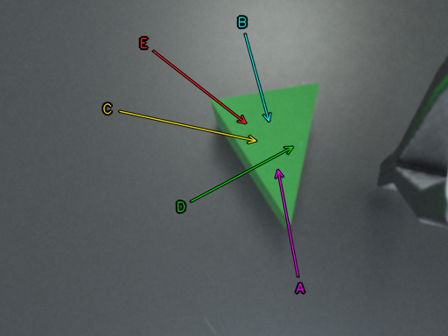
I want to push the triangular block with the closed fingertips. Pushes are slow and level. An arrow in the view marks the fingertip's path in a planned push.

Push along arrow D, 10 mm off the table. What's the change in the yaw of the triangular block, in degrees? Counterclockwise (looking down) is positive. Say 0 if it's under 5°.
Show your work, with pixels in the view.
The push goes from (191, 201) to (292, 147).
In the view, it goes mostly right.
The center of mass is at (271, 143).
The push's line passes below the center of mass.
Pushing right, below the center of mass, turns it counterclockwise.
Answer: 45
